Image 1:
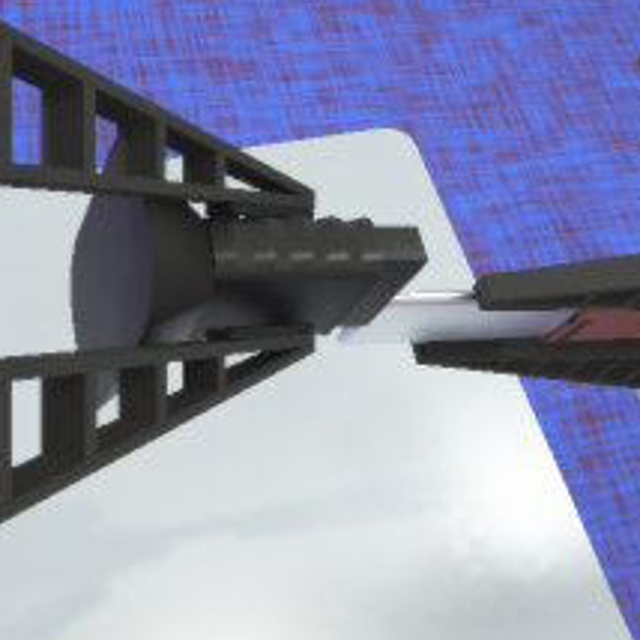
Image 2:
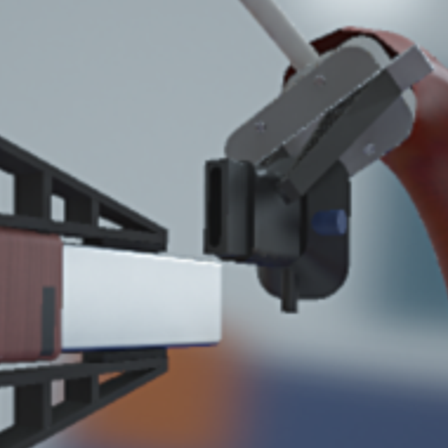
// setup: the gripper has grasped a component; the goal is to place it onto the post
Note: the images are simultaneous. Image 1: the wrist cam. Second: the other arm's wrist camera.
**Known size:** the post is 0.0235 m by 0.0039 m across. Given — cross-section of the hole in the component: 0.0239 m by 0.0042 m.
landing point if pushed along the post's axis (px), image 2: x=202, y=203
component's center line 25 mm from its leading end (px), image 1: x=282, y=279
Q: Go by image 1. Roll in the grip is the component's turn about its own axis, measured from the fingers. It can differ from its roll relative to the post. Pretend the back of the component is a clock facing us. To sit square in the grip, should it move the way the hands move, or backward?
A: It should move the way the hands move, 30°.
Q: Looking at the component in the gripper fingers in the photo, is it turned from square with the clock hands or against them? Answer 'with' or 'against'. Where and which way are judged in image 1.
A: against
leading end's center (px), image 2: x=215, y=206
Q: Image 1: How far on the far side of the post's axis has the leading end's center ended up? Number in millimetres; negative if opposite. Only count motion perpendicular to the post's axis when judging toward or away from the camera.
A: -27
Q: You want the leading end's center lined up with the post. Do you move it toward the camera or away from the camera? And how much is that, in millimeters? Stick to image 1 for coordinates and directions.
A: away, 27 mm
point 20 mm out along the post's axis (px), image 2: x=250, y=304
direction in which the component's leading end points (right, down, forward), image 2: [-0.56, -0.02, -0.83]
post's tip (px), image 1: x=355, y=319
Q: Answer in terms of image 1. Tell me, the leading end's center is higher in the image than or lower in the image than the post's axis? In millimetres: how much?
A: higher, 9 mm
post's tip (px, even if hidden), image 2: x=216, y=303
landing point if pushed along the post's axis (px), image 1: x=419, y=278
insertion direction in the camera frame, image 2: [-0.56, -0.02, -0.83]
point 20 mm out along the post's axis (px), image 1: x=278, y=321
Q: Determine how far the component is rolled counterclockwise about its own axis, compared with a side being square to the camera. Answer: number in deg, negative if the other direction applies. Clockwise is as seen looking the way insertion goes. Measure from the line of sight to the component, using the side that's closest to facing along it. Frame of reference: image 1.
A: 30
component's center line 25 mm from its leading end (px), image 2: x=255, y=216
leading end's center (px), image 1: x=391, y=278
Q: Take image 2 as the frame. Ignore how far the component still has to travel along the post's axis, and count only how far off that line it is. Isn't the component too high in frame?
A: Yes
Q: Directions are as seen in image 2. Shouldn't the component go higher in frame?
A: No
